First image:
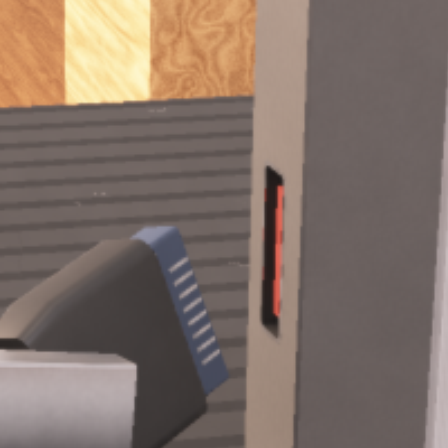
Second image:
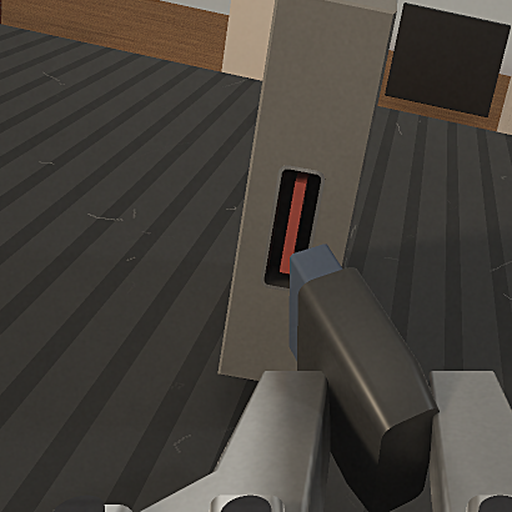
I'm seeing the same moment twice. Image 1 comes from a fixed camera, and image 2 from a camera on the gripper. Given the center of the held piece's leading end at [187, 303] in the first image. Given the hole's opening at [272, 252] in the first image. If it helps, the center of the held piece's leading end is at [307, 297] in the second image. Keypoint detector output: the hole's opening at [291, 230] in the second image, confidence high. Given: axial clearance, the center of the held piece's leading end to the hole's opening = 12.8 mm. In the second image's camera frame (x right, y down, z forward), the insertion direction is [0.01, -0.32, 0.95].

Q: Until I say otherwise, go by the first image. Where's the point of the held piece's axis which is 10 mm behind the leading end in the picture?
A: [137, 340]
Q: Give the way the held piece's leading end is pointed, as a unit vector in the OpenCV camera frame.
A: [0.58, -0.53, 0.62]
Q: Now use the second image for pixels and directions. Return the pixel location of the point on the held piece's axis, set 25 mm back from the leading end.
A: [386, 434]
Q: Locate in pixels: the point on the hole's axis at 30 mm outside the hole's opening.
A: [262, 335]
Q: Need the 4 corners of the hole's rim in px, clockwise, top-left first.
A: [282, 167], [322, 175], [300, 290], [263, 283]
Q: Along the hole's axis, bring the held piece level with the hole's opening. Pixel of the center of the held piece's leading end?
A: [315, 256]
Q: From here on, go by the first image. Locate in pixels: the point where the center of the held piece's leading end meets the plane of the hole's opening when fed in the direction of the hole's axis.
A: [284, 293]
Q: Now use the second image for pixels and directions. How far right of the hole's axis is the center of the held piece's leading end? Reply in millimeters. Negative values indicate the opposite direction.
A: 5
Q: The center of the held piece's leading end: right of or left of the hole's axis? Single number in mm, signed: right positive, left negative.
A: 5
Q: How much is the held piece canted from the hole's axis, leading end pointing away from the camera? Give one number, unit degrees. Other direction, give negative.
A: -12.4
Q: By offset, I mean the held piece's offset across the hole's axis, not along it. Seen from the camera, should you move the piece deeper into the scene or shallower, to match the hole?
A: Shallower
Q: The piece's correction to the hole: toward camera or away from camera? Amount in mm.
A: Toward camera, 4 mm.
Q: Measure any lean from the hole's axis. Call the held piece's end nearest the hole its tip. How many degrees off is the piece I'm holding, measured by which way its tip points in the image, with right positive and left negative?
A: -32.9°
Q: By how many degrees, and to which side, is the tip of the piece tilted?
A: 32.9° to the left
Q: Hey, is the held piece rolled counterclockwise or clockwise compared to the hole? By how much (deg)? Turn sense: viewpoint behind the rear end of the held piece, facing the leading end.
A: counterclockwise, 11.4°
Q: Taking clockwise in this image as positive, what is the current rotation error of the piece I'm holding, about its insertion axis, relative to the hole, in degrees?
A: -11.4°
